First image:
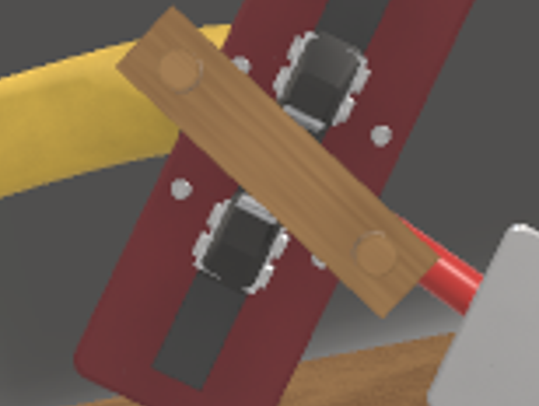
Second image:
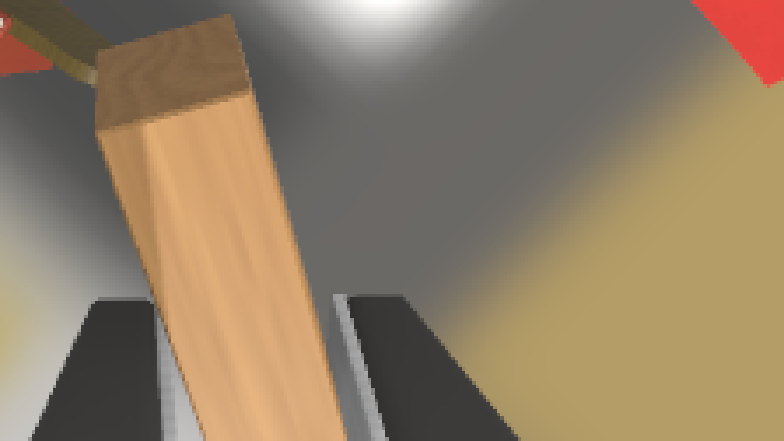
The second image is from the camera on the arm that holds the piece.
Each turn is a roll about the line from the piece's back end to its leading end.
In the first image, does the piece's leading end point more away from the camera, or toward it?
toward
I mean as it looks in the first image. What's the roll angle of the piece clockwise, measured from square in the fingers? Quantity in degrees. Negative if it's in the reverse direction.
+17
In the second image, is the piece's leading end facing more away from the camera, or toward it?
away
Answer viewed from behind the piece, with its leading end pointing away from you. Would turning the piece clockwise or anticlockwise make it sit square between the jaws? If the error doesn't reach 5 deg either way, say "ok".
clockwise
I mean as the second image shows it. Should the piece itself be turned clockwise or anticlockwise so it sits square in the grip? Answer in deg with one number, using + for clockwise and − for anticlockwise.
+17
